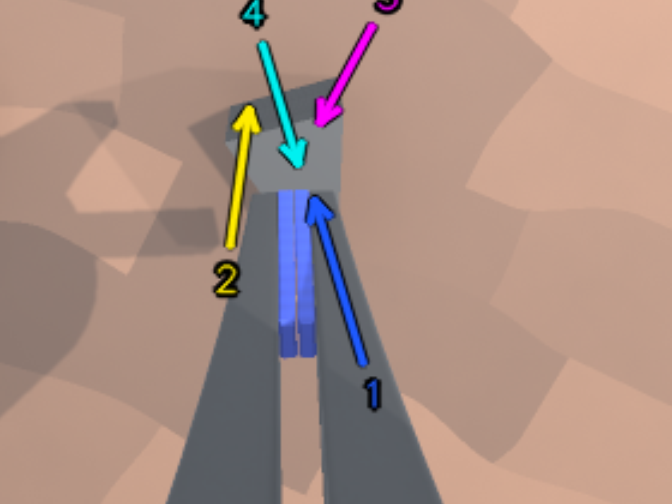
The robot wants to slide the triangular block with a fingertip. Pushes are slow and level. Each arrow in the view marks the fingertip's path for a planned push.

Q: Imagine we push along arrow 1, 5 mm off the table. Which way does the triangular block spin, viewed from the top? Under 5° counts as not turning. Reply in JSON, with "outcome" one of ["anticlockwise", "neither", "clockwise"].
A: {"outcome": "neither"}
